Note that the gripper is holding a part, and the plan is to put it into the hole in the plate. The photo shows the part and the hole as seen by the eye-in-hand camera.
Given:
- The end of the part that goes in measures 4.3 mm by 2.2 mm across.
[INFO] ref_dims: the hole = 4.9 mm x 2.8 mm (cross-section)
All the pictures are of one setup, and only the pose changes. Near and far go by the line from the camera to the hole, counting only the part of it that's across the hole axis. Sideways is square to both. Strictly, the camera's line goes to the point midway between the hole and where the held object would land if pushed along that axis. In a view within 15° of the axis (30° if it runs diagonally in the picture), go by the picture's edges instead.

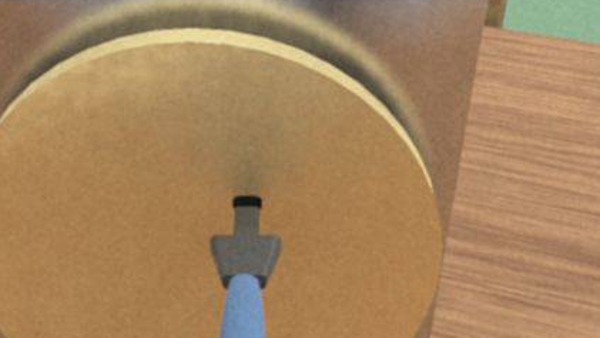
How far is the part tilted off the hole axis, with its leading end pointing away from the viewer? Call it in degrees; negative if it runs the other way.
0
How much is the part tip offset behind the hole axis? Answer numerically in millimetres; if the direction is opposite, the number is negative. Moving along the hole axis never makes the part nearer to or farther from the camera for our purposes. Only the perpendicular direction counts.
0.0
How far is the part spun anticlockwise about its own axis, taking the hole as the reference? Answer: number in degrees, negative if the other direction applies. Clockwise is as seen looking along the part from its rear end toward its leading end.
0
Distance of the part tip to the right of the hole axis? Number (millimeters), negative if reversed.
0.0

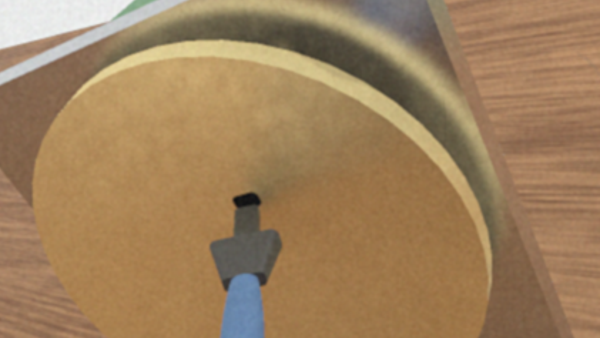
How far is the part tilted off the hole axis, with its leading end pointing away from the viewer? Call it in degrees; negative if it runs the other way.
12
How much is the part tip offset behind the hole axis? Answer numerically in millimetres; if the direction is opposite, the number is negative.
0.7
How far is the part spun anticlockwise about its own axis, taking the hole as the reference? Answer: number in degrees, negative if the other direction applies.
-14
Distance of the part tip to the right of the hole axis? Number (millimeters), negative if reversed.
0.9

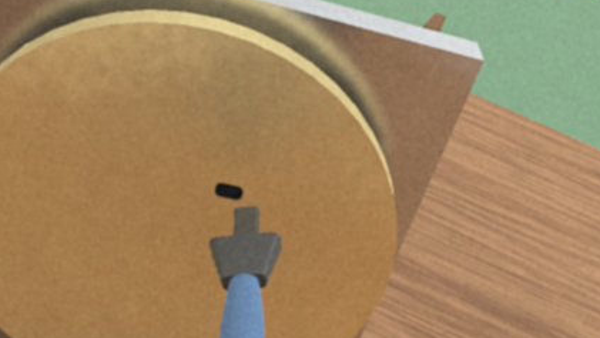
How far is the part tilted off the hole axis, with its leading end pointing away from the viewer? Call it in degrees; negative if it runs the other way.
0
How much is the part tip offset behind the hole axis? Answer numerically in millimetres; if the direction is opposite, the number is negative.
-3.4
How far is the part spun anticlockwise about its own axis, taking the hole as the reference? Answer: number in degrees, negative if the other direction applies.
21
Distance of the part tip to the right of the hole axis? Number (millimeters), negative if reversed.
3.5

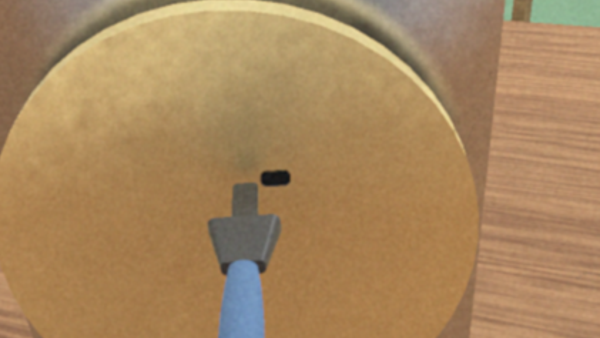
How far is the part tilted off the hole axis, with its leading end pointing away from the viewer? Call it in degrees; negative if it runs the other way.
-8
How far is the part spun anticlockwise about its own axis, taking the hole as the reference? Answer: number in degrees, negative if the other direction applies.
1
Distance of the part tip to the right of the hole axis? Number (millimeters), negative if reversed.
-5.0

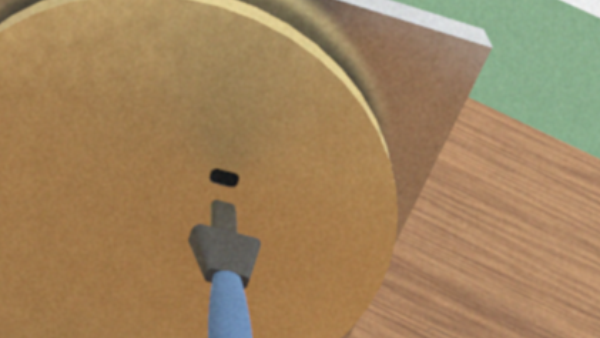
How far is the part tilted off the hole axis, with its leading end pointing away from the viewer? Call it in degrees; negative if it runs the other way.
-1
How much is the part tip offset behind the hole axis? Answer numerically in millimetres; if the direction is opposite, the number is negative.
1.4
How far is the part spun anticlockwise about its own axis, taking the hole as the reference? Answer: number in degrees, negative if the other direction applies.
-3

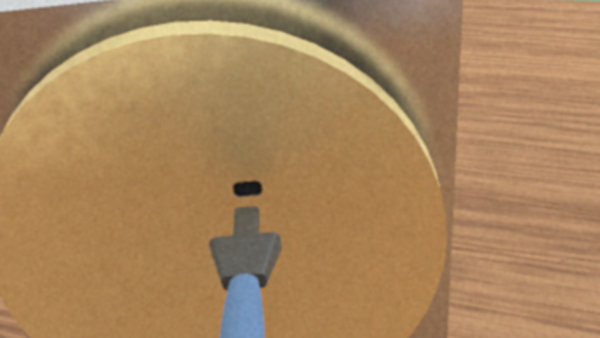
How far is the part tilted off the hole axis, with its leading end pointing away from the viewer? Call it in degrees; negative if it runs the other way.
0
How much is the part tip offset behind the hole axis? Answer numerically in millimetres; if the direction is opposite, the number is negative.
0.3
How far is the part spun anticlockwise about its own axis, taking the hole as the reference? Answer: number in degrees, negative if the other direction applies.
0
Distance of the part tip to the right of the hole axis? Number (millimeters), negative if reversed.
0.0

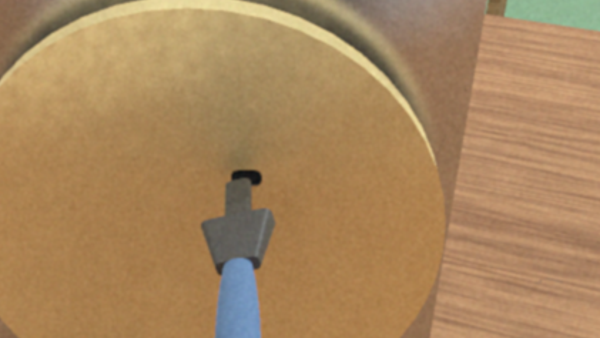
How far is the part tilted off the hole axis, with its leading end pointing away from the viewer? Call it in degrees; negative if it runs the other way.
-7
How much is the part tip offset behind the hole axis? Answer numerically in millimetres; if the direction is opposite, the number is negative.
-0.4
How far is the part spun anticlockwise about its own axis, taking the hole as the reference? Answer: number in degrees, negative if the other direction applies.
14
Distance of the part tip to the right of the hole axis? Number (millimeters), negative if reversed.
-1.3
